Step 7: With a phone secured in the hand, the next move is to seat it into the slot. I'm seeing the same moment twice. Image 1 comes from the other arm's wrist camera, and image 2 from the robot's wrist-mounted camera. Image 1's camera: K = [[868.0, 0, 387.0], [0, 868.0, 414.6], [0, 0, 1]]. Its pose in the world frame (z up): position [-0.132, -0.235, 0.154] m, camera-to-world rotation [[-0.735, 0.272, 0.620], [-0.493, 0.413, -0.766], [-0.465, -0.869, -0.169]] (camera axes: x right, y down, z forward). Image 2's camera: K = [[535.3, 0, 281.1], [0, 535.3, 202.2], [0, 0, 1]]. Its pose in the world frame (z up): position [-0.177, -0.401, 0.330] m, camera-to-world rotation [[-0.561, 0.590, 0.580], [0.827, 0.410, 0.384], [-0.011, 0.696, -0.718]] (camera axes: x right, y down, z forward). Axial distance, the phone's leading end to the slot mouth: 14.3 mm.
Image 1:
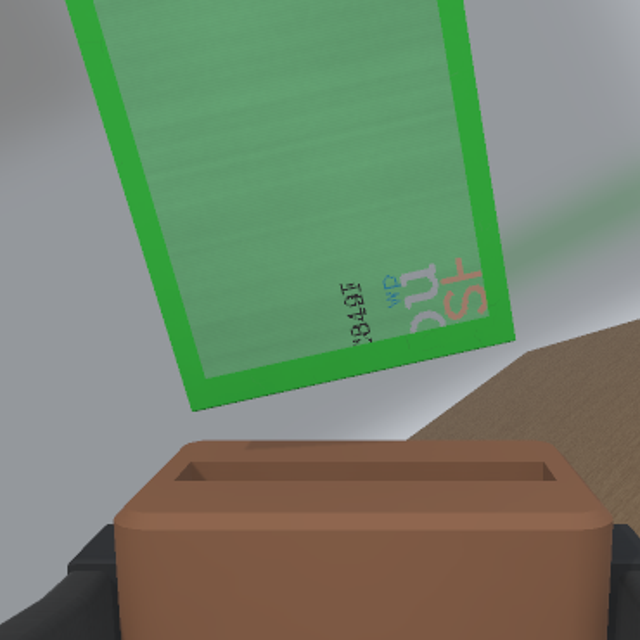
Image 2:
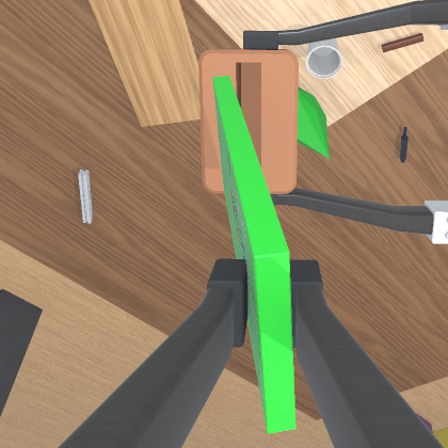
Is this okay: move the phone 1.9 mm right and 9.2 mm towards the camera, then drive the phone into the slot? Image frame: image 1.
Not yet. Swing the phone's rear end 11.9° right and 9.9° away from the camera, pivoting on its tip. Turn it 3.8° clockwise, as seen from its rear end. Then make that move, and push it straight in.
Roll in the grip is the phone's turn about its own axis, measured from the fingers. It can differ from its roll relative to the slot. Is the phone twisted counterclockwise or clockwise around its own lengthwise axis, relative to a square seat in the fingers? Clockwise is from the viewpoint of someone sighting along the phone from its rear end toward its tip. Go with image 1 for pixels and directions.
Counterclockwise
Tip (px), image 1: (353, 370)
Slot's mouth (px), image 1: (366, 470)
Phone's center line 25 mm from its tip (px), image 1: (317, 216)
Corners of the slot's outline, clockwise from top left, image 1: (190, 461), (543, 461), (557, 481), (173, 481)
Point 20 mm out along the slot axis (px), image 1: (365, 341)
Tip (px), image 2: (226, 134)
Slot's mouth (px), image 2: (249, 125)
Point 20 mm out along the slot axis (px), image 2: (246, 131)
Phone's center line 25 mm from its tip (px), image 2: (231, 156)
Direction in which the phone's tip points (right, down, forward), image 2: [-0.17, -0.47, 0.87]
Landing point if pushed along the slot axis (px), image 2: (229, 129)
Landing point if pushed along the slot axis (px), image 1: (354, 456)
